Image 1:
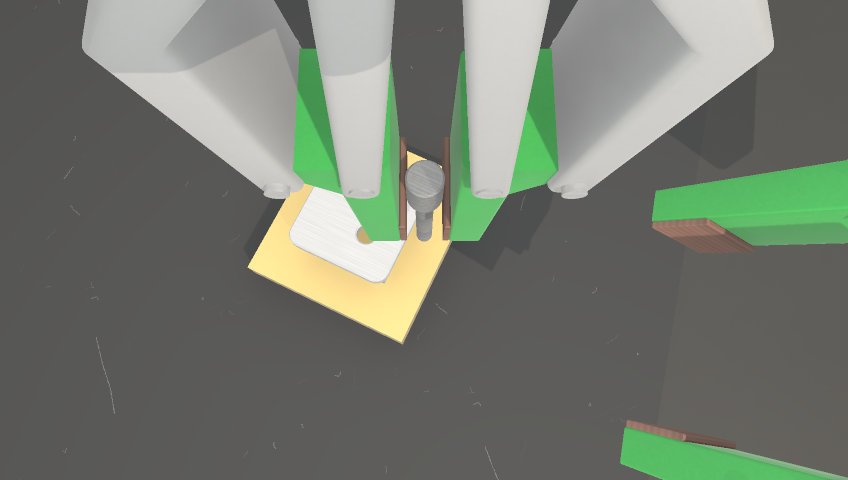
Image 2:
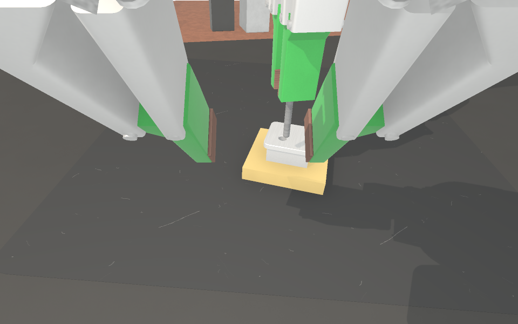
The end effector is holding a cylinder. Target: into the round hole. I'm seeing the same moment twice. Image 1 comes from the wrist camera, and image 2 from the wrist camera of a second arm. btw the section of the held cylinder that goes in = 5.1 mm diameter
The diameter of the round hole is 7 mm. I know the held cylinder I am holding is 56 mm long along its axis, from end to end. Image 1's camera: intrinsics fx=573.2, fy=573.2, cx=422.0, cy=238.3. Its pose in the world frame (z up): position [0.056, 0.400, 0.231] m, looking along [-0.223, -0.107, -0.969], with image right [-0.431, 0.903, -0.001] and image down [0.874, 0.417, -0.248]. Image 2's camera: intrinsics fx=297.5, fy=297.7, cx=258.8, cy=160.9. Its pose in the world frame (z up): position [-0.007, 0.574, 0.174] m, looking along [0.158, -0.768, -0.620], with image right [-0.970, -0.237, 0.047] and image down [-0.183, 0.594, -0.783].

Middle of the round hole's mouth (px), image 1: (366, 233)
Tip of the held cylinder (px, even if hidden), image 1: (424, 234)
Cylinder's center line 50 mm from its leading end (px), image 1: (424, 186)
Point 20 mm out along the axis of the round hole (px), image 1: (360, 218)
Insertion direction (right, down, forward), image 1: [0.00, 0.25, 0.97]
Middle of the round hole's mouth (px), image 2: (282, 138)
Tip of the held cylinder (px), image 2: (286, 136)
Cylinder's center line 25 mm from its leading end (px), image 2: (289, 107)
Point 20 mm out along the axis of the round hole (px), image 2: (285, 117)
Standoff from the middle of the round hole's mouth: 15.8 mm
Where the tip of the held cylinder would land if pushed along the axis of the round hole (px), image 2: (284, 152)
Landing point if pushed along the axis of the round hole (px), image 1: (424, 245)
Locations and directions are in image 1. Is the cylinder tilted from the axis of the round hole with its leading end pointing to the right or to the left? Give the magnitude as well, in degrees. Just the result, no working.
0 degrees
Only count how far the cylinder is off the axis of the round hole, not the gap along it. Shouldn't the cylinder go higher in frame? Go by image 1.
Yes
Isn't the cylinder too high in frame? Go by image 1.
No
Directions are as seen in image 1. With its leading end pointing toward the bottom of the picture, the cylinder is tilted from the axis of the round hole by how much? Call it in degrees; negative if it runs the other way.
-1
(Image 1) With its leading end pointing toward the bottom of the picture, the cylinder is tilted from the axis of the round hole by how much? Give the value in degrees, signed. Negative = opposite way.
-1
